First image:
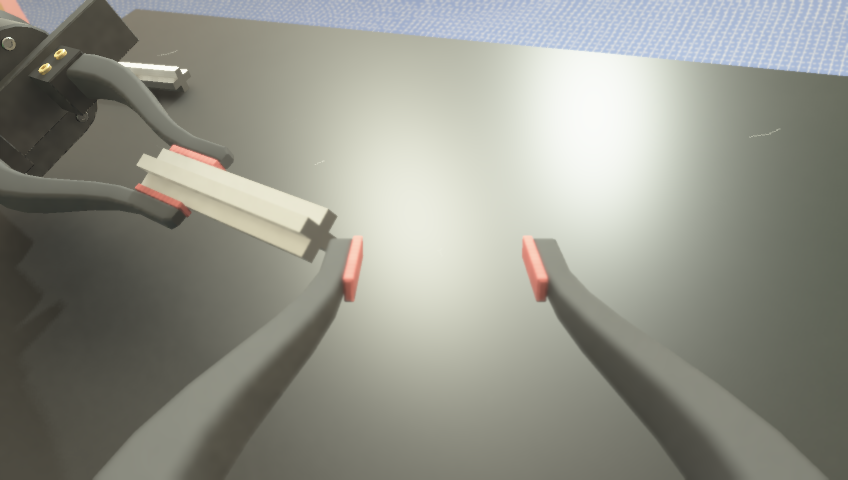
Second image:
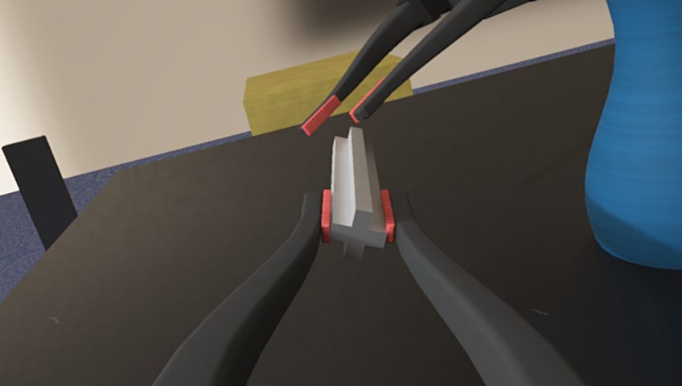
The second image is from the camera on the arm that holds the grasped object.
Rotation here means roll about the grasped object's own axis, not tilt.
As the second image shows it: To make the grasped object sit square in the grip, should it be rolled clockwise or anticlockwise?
anticlockwise
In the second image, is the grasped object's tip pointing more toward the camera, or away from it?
away
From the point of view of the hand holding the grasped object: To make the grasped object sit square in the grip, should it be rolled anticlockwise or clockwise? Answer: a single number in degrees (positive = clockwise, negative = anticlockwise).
-12
